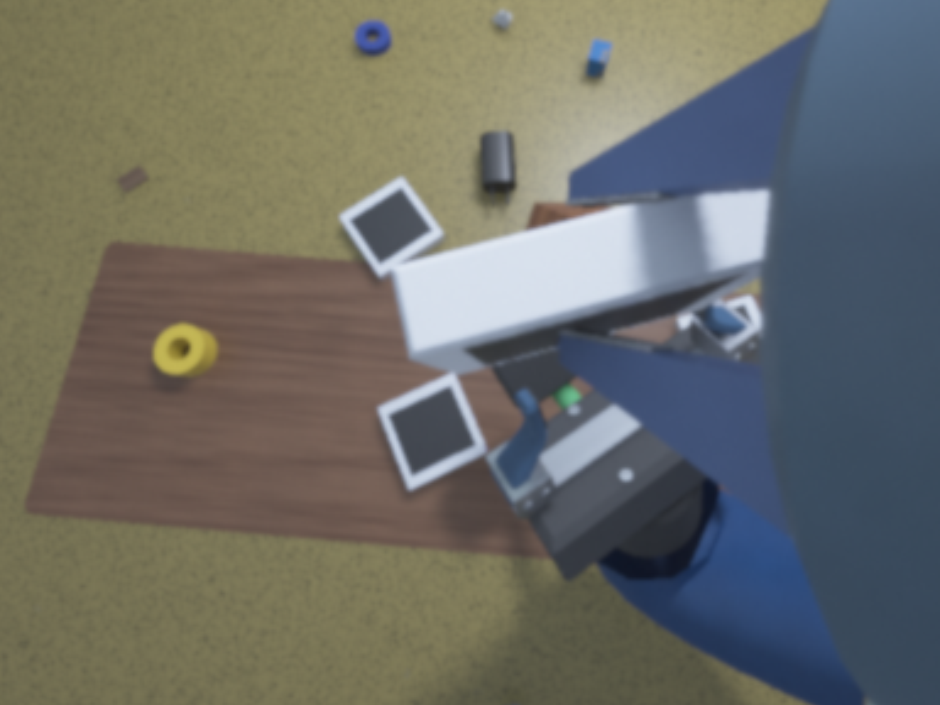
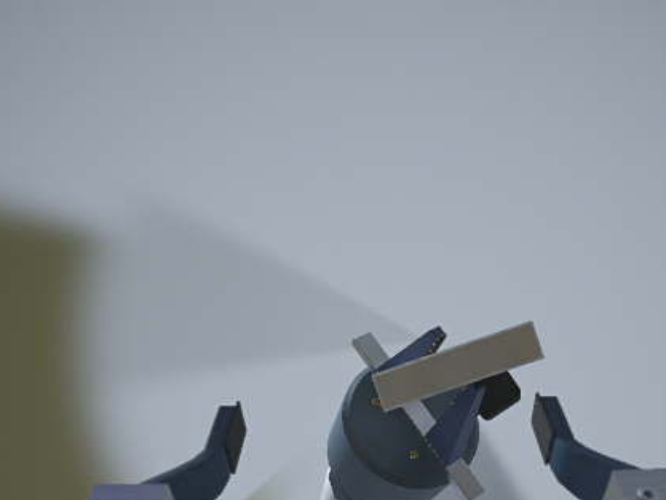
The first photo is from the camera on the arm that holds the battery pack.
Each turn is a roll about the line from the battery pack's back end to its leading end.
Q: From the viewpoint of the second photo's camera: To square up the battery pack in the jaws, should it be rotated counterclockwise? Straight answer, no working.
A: Yes

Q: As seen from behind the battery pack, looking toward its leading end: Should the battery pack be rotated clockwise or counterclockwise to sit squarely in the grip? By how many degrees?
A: 18° clockwise

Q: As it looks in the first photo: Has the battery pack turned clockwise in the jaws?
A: No
